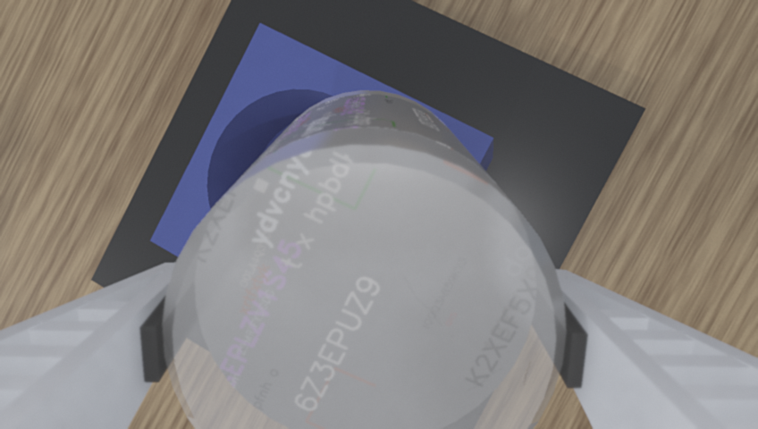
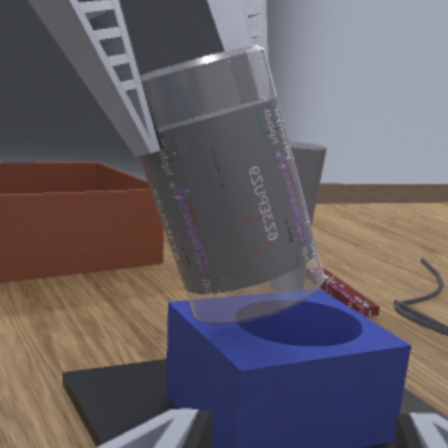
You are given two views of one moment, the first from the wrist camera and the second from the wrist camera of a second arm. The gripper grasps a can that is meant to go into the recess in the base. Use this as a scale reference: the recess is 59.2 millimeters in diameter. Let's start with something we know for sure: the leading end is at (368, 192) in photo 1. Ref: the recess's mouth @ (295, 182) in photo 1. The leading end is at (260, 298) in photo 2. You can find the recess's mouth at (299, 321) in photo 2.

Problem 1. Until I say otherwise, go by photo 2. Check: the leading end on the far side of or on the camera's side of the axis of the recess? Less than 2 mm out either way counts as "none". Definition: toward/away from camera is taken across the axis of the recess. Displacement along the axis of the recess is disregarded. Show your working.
Photo 2: leading end at (260, 298), recess at (299, 321)
Photo 1: leading end at (368, 192), recess at (295, 182)
Let g be the gap along the axis, d the offset away from photo 2's camera, and s the offset to the right in photo 2
s ≈ -17.9 mm
In photo 2 it looks 7.9 mm out along the axis: 0.94 g + 0.35 d + 0.01 s = 7.9
In photo 1 it looks -2.8 mm across the axis (down is positive): 0.74 d - 0.68 s = -2.8
Solving: g = 16.1 mm, d = -20.2 mm
Answer: camera's side
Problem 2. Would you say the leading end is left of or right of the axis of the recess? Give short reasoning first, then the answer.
Leading end at (260, 298), recess at (299, 321)
Gap along the axis ≈ 16.2 mm
Pushed straight in, it lands at (257, 333)
Its miss has a component of 40.2 px left
Scale that way ≈ 2.24 px/mm
Offset = 40.2 / 2.24 = 17.9 mm
Answer: left
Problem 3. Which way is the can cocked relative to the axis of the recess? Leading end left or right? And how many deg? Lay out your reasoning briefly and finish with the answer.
Leading end at (260, 298)
50 mm back along its center line: (224, 181)
If it were straight, that would be at (269, 178)
The difference has a component of 44.6 px left
At about 2.55 px/mm, that's 44.6 / 2.55 = 17.5 mm
Its rear end leans asin(17.5 / 50) = 20° that way, so its leading end points right
Answer: right, 20°
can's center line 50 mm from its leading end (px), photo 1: (367, 248)
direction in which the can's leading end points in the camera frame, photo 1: [-0.02, -0.26, 0.96]
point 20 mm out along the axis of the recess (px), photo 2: (303, 279)
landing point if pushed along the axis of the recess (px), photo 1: (378, 195)
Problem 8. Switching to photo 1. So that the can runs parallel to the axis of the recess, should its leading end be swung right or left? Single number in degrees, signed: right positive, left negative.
10
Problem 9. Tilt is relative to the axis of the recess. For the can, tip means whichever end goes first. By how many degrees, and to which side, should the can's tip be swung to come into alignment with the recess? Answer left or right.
10 degrees, right
